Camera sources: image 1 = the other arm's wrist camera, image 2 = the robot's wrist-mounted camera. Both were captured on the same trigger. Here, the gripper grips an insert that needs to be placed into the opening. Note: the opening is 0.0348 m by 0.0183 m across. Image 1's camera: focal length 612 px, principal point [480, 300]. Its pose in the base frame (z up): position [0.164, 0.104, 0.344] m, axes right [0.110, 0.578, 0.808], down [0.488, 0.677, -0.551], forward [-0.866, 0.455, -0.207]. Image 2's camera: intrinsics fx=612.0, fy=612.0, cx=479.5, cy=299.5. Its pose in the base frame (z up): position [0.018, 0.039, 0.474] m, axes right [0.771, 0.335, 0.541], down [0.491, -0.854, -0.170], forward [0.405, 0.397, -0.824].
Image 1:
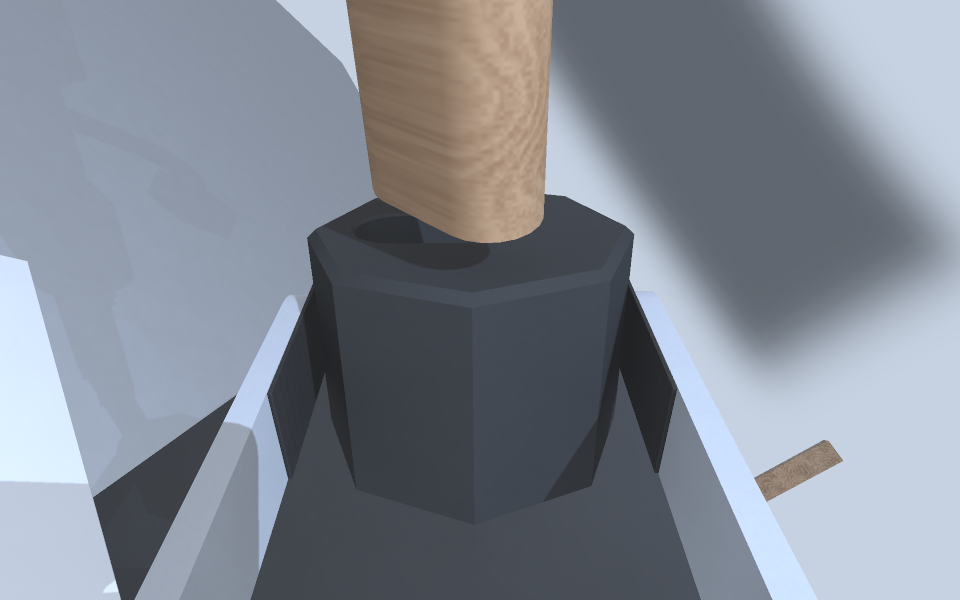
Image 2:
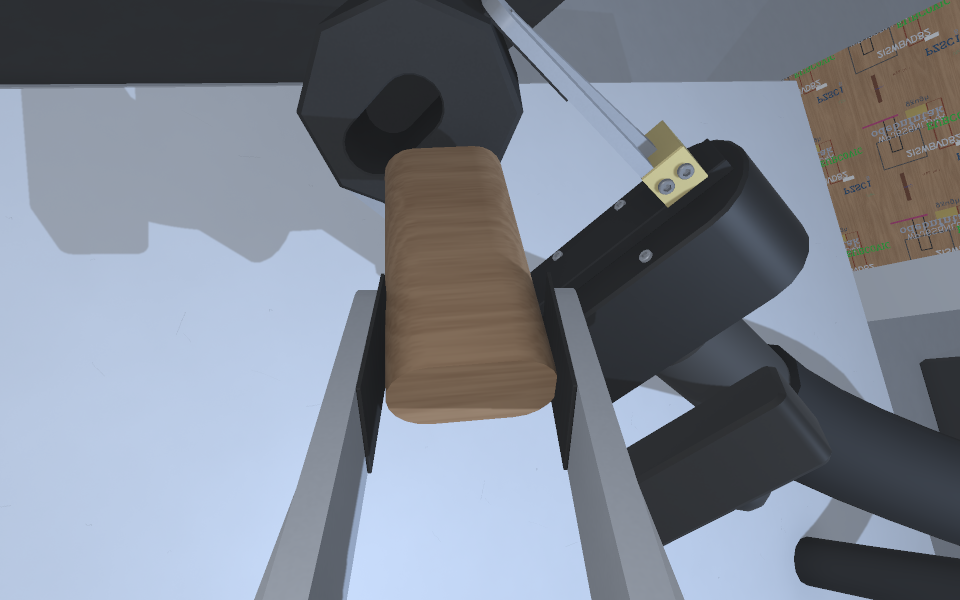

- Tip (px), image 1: [454, 198]
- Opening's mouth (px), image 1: [439, 226]
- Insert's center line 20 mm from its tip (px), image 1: [447, 79]
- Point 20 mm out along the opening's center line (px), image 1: [436, 126]
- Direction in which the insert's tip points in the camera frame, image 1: [0.02, 0.80, 0.60]
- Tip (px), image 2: [443, 174]
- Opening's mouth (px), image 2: [392, 127]
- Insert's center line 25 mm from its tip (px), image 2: [450, 224]
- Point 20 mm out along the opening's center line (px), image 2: [383, 151]
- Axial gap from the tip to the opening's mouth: 11.1 mm
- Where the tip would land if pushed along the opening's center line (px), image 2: [445, 160]
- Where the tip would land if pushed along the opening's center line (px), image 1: [455, 259]
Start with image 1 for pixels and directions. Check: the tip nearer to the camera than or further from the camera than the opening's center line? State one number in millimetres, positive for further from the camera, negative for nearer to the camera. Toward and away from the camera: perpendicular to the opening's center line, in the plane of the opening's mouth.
-18.3
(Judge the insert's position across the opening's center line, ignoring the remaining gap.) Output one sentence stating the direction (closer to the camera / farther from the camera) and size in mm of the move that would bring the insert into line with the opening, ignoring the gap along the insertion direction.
Move it 18.3 mm farther from the camera.
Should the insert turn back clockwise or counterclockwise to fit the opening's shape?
counterclockwise
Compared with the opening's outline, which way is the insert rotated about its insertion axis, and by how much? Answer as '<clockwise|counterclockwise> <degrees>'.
clockwise 46
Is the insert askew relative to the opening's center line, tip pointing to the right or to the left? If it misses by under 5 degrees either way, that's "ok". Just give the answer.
ok
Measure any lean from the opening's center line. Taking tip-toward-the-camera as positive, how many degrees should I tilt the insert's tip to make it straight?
11 degrees
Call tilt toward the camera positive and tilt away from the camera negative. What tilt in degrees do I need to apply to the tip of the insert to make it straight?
+11°
